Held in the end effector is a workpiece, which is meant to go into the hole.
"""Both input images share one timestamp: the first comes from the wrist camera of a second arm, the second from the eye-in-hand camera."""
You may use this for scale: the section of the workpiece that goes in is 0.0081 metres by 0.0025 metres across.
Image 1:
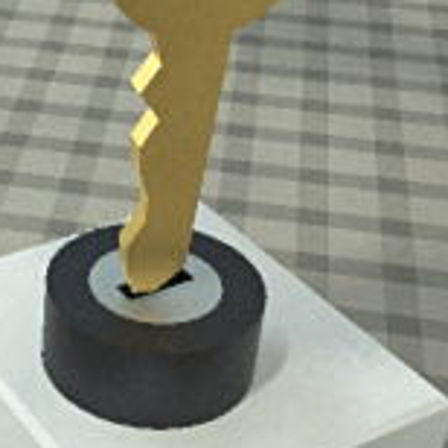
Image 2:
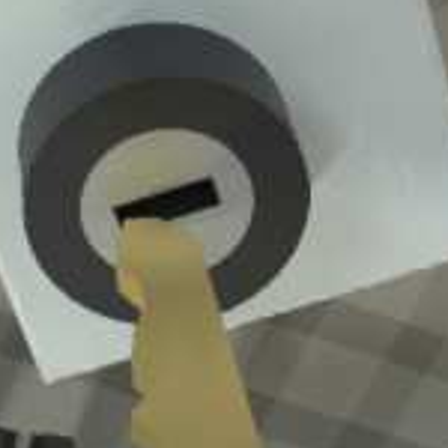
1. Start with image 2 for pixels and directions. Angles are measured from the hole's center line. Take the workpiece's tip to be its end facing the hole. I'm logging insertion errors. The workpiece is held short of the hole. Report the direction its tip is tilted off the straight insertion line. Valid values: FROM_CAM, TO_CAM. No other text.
TO_CAM
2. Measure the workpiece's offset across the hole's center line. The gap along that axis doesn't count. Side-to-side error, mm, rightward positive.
-2 mm
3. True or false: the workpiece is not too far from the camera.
False
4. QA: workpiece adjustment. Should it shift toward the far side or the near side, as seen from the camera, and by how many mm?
Near side, 1 mm
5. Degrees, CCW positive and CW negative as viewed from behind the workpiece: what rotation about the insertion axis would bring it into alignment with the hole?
15.8°
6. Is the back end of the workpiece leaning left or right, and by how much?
Right, 2.4°
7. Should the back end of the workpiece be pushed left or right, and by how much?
Left, 2.4°
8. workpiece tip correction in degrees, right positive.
2.4
